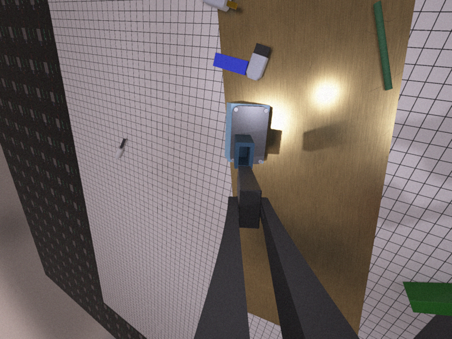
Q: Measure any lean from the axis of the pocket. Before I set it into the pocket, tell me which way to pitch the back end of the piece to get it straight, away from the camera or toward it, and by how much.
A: Away from the camera by 11°

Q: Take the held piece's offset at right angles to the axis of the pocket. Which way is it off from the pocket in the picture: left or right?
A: Left

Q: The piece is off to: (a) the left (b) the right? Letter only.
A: a

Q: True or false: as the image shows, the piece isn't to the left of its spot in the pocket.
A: False
